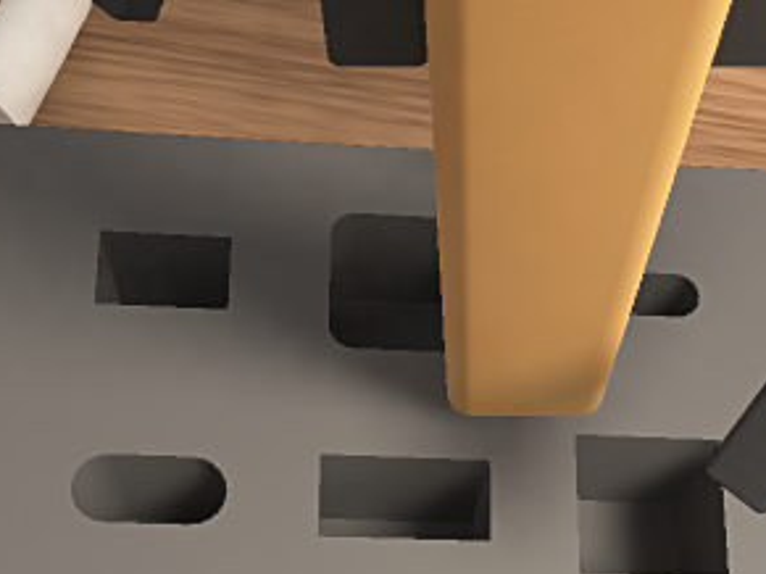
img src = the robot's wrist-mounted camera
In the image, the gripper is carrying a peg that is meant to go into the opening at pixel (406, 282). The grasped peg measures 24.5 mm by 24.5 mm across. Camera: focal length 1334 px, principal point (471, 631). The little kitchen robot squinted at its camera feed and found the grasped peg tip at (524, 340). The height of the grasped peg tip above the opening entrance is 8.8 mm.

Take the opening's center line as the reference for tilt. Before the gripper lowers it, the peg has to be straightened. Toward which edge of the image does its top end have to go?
Right
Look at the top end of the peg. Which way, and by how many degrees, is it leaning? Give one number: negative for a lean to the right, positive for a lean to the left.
+4.3°
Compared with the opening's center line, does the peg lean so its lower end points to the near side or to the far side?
Far side
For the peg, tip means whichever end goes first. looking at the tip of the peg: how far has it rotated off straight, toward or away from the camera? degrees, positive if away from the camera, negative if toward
+10.4°
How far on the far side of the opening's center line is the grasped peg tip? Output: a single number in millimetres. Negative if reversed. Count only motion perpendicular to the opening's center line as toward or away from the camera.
-11.2
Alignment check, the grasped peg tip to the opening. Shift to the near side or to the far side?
Far side
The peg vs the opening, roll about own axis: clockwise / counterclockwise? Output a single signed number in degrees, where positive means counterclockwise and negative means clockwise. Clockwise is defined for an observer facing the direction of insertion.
0.0
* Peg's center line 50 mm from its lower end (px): (541, 197)
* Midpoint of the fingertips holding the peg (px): (561, 33)
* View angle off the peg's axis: 19.8°
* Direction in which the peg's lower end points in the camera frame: [0.00, 0.13, 0.99]
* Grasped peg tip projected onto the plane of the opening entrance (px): (517, 366)
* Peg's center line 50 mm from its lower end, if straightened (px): (584, 137)
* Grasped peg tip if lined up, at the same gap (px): (409, 252)
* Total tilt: 11.3°
